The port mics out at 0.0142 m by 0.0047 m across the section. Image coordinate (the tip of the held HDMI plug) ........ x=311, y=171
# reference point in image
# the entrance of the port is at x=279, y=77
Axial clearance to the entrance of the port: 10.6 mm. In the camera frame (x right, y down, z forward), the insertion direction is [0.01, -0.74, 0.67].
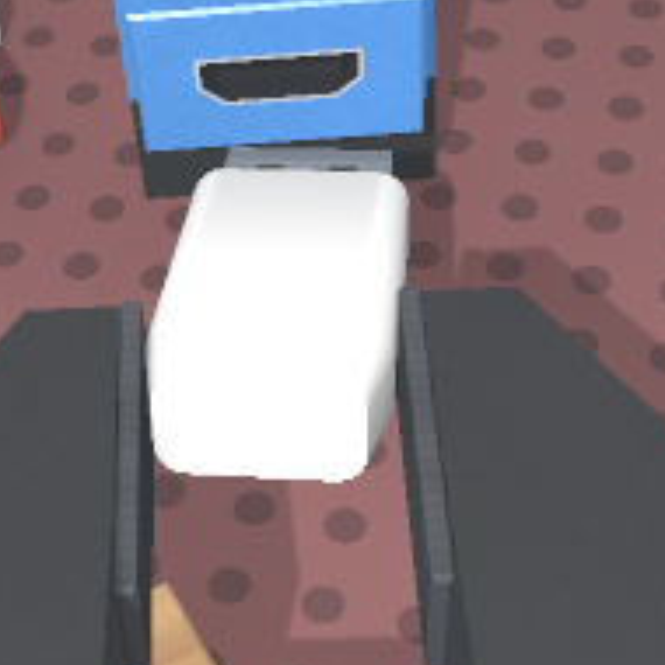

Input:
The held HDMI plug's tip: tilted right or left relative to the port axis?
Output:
right
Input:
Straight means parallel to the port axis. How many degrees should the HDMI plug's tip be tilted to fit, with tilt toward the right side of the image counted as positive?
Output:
-7.1°
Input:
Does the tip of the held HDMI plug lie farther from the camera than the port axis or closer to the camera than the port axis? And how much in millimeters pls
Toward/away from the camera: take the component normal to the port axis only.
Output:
farther, 1.6 mm
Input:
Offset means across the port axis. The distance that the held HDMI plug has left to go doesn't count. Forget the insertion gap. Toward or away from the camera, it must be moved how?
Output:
Toward the camera
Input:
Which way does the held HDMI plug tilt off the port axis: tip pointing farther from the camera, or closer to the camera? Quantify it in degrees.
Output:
farther, 18.8°
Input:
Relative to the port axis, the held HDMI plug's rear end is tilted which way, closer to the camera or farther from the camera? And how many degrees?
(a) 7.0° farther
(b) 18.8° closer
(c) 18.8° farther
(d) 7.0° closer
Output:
b
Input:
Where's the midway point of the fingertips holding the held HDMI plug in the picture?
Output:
x=271, y=343
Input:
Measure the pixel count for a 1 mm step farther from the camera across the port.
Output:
8.4
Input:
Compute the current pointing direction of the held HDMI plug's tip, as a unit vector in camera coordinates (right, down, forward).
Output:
[0.17, -0.49, 0.85]
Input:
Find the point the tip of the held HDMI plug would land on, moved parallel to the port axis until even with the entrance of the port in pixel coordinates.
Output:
x=305, y=89
